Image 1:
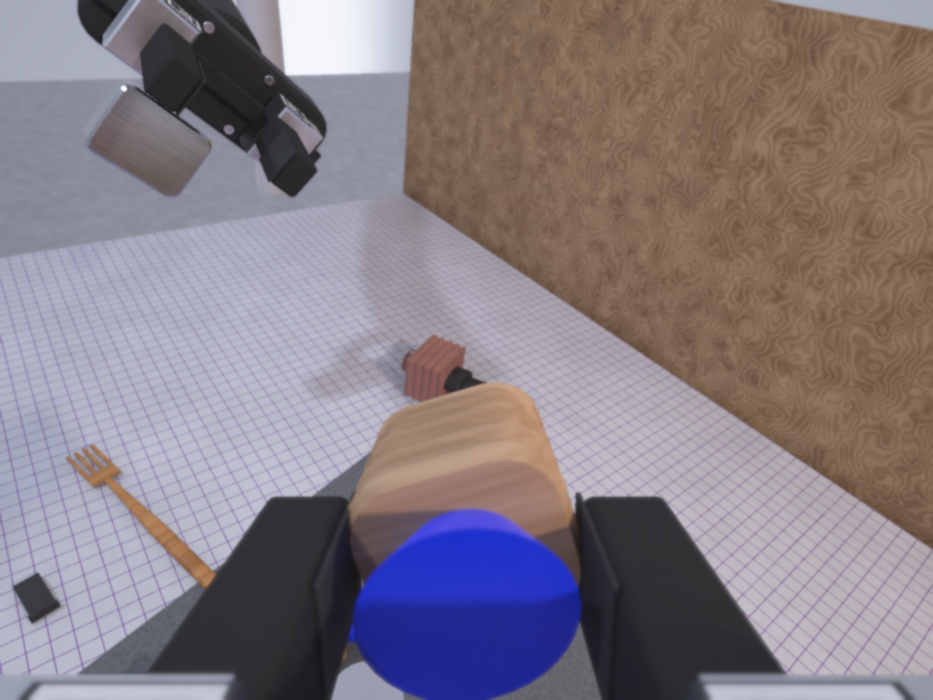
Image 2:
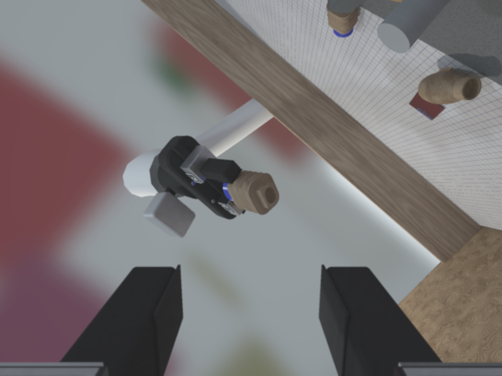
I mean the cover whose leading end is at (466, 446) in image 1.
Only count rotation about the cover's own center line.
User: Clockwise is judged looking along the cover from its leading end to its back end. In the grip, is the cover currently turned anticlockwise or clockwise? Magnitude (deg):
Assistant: 17.2 degrees clockwise

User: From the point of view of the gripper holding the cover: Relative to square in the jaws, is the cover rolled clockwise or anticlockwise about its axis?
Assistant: Anticlockwise

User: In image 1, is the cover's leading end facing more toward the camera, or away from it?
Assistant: Away

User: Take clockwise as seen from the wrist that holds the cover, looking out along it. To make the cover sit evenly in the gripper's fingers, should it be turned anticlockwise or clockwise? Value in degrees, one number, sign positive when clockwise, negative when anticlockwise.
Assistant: 17.2
